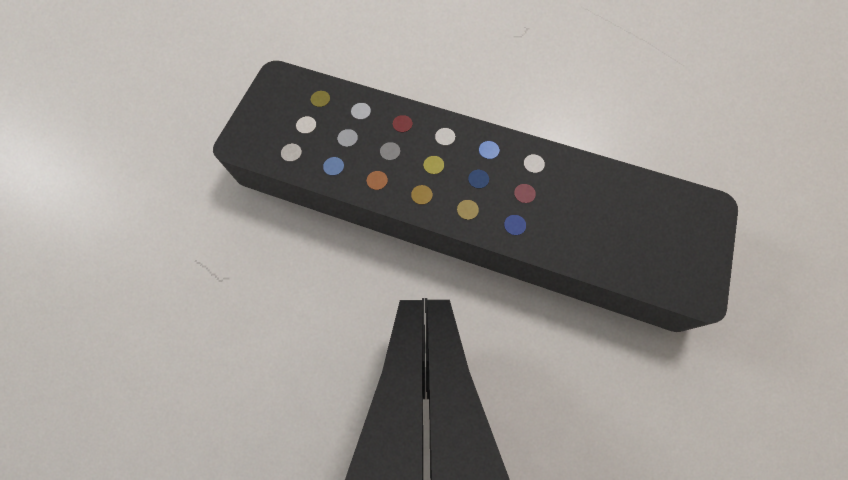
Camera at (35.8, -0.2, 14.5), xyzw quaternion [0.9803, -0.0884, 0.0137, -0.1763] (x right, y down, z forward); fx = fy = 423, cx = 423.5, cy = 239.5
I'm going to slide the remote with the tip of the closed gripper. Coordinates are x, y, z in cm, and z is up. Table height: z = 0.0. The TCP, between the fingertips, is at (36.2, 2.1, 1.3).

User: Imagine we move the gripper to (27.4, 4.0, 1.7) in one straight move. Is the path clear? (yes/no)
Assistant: yes
